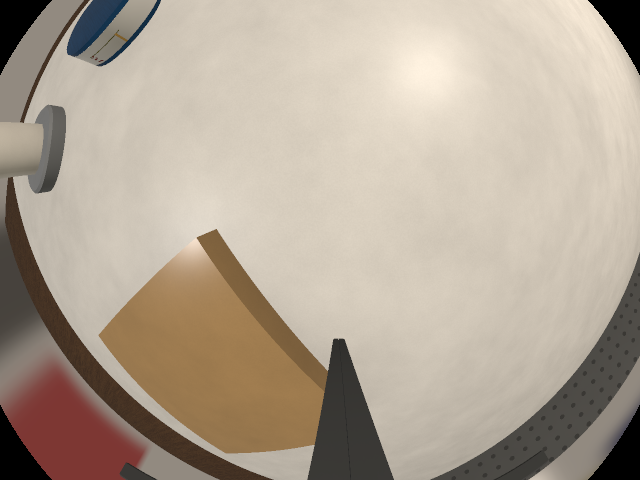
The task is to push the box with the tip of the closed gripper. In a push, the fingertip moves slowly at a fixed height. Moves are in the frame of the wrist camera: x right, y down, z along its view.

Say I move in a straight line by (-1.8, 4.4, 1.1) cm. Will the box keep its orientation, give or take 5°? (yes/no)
no

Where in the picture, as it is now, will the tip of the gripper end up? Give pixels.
(306, 392)

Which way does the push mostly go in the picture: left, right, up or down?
down

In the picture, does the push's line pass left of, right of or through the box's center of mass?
Right of it

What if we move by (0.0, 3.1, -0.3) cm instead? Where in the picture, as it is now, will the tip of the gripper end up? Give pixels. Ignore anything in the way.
(337, 390)

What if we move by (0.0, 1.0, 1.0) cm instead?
(336, 349)
